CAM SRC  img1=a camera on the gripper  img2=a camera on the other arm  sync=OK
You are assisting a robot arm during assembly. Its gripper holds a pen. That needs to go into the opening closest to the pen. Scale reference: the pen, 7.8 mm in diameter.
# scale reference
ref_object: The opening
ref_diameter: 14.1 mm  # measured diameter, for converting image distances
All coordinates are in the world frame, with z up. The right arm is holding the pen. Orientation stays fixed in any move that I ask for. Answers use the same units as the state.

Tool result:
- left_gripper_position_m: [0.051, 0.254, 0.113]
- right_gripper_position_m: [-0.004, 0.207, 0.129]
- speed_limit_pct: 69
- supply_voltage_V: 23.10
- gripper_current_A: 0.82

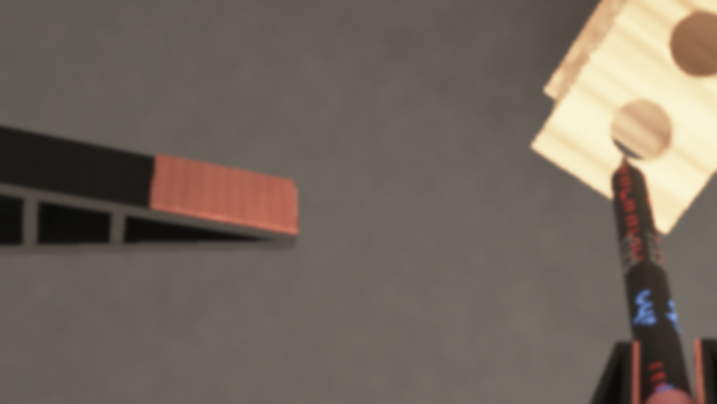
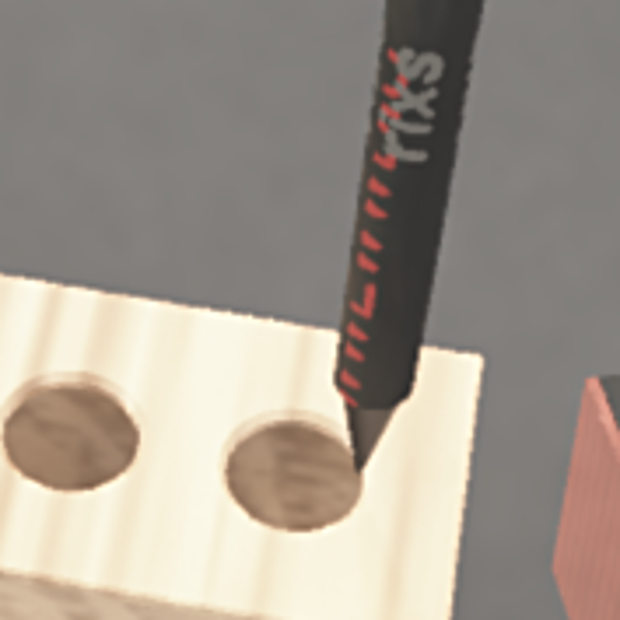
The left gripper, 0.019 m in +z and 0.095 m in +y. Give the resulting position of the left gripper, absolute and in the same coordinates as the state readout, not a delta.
[0.051, 0.349, 0.132]
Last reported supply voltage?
23.10 V
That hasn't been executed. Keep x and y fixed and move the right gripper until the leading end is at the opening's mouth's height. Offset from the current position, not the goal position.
[0.000, 0.000, -0.002]
